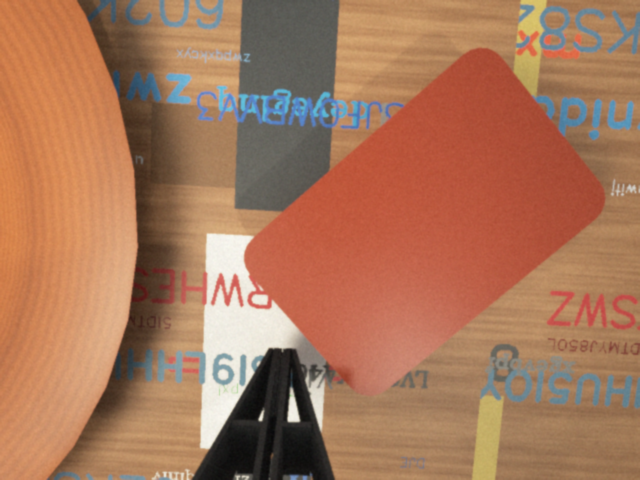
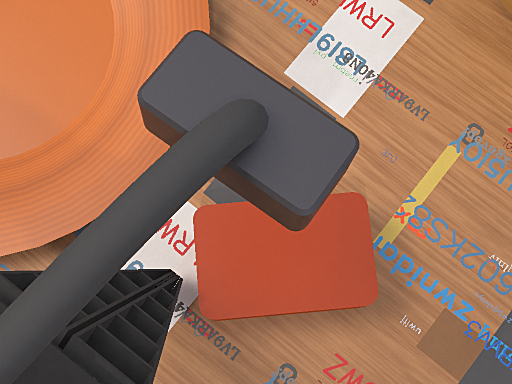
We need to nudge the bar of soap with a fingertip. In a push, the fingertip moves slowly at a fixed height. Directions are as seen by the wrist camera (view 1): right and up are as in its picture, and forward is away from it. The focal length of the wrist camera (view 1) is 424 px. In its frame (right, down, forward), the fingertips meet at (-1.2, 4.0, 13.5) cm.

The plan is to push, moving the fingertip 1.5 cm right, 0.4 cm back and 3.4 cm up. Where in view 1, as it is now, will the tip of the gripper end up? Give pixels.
(330, 260)

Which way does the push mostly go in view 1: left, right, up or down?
up

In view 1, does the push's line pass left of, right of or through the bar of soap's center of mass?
Left of it

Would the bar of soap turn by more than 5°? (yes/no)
yes
